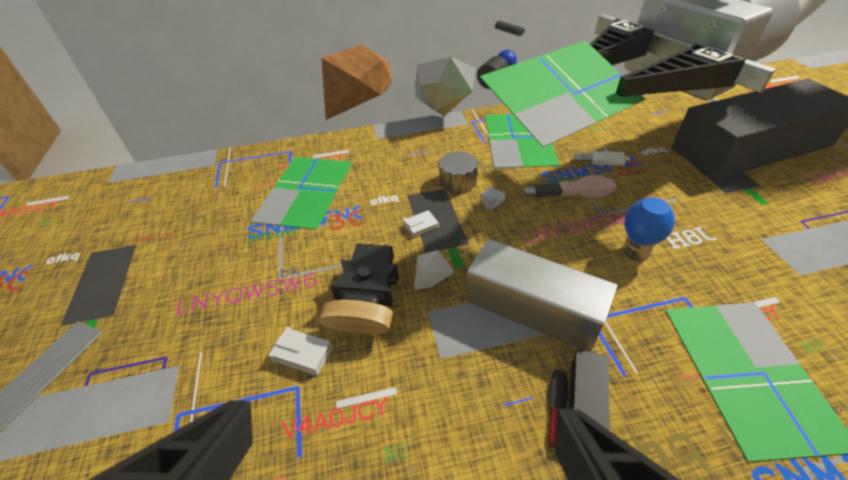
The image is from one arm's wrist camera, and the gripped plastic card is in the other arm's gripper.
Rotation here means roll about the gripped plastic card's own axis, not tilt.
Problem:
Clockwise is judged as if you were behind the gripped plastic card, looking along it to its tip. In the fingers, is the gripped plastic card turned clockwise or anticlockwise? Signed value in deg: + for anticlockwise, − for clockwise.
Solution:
20
